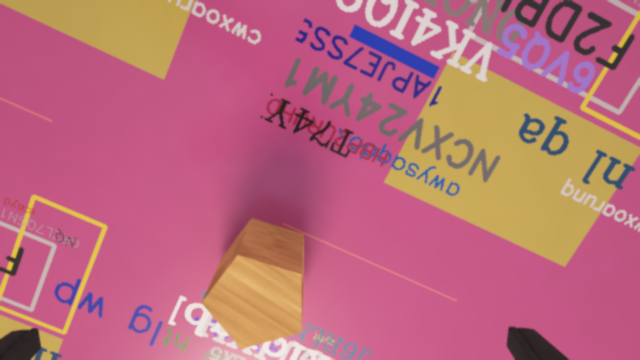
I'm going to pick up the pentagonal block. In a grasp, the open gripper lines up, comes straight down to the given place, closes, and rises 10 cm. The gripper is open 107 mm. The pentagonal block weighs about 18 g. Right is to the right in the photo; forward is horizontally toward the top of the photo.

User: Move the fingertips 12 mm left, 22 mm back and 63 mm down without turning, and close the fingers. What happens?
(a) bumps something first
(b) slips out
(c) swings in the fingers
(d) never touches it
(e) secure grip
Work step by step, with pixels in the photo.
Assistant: Open fingertips: (110, 291) and (405, 290)
Their height above the table: 25 mm
Way in: clear.
The fingers overlap it by 11 mm from their tips.
Width at the pads: 33 mm
Once gripped, the pads press on it head-on.
Weight: about 18 g
Center of mass: (262, 279), 2 mm horizontally from the middle of where it's gripped
The pads can hold that.
Answer: e

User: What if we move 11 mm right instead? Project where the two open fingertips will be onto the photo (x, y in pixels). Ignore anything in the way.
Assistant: (87, 337) and (553, 335)

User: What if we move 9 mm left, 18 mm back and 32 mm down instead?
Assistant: (77, 329) and (433, 327)
